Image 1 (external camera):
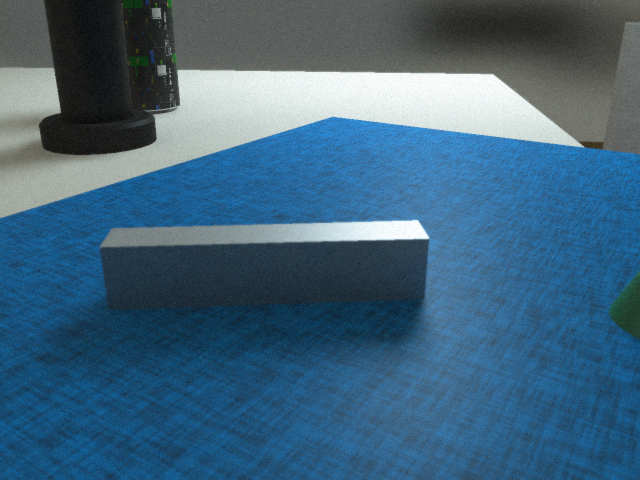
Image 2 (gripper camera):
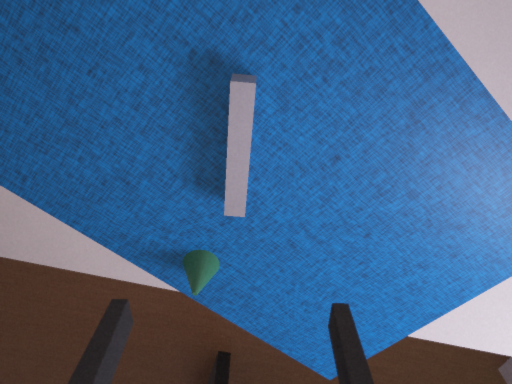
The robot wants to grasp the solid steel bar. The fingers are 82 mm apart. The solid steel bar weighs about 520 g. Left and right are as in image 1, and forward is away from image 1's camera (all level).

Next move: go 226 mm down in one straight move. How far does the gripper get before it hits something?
About 203 mm
